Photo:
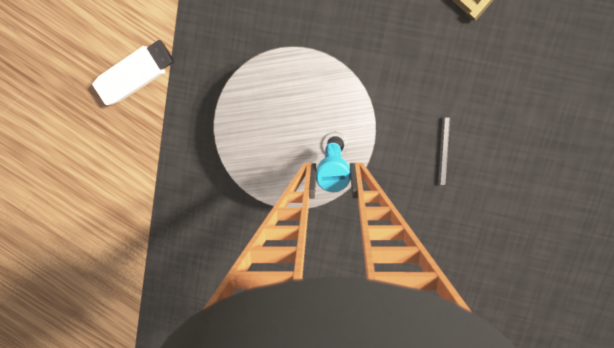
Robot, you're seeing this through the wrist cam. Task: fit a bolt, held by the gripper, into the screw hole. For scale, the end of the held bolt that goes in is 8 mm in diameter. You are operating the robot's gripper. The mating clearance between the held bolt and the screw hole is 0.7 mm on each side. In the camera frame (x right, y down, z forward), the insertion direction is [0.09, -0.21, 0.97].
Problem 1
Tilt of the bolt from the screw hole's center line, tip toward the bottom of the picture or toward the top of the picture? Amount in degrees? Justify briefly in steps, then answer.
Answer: Tip at (332, 149)
30 mm back along its center line: (333, 177)
If it were straight, that would be at (331, 160)
The difference has a component of 17.1 px toward the bottom of the picture
At about 2.25 px/mm, that's 17.1 / 2.25 = 7.6 mm
Its rear end leans asin(7.6 / 30) = 15° that way, so its tip points toward the top of the picture
Final answer: up, 15°
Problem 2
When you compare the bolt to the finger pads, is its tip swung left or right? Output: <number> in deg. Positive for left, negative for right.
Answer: 0
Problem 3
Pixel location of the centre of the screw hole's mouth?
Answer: (335, 145)
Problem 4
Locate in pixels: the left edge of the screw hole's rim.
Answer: (326, 144)
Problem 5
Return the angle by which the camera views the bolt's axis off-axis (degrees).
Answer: 24°
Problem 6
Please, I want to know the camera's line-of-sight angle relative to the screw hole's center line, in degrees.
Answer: 8°
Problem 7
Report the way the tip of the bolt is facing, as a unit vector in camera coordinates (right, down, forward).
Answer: [0.05, -0.45, 0.89]
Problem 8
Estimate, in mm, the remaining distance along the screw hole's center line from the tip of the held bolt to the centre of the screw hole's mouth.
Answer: Hard to tell from nearly end-on: about 0 to 21 mm. A look from the side would help.
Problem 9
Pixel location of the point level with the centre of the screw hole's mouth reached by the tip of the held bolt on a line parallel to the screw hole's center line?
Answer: (333, 146)
